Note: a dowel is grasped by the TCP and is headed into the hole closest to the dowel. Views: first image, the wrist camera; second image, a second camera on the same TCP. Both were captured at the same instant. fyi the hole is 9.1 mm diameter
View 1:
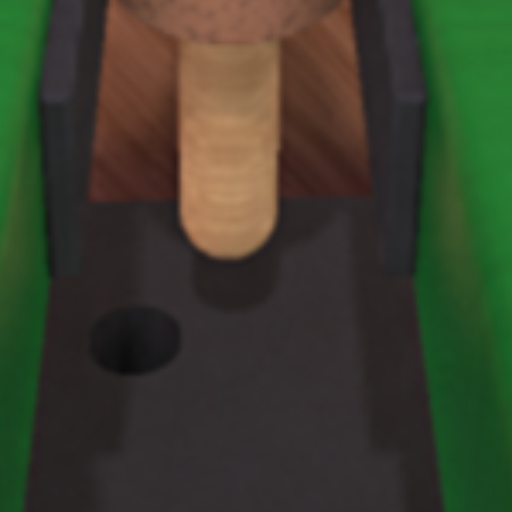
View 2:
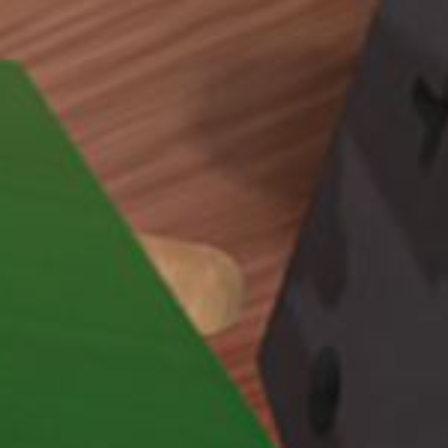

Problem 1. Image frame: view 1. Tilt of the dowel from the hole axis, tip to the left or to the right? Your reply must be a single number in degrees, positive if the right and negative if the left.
-1
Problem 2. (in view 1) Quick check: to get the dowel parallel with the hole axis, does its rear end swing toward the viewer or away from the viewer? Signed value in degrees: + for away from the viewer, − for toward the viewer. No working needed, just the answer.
2
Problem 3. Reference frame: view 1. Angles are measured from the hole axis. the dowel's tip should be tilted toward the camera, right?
yes
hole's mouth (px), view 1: (135, 339)
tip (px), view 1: (228, 244)
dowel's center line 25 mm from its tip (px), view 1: (229, 17)
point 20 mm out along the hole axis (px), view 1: (124, 165)
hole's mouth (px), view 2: (323, 390)
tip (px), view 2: (241, 297)
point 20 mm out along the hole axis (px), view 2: (127, 357)
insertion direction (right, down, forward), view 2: [0.98, 0.17, 0.04]
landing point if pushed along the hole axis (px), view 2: (350, 315)
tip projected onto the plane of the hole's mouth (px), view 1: (231, 336)
